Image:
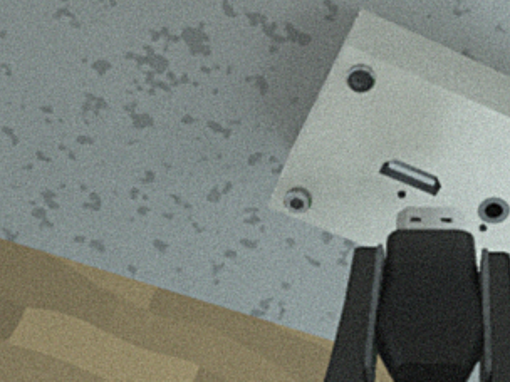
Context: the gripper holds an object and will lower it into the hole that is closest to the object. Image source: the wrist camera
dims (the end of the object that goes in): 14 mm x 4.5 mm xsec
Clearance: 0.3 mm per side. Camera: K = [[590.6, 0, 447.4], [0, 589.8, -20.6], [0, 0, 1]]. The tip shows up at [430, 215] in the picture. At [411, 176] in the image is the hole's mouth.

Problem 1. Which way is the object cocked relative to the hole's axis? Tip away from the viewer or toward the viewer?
away
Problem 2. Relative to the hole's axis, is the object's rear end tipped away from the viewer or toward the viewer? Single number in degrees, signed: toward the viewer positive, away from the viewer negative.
2
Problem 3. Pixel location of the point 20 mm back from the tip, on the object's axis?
[430, 291]
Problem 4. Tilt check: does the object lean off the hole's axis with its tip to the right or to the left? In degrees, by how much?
1° left
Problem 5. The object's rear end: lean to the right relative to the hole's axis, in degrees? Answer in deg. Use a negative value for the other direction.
1
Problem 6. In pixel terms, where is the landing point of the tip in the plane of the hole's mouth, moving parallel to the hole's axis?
[431, 178]
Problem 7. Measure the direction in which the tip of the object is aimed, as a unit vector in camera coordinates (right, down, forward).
[-0.03, -0.28, 0.96]
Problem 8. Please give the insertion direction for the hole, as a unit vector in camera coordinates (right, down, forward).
[-0.01, -0.32, 0.95]
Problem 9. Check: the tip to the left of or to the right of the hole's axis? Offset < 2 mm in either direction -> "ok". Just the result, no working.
right
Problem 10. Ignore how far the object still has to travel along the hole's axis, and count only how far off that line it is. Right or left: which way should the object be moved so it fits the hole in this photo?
left
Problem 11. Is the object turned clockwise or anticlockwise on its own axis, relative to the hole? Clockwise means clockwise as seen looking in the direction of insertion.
anticlockwise
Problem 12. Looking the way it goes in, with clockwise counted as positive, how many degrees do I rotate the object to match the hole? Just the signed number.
+25
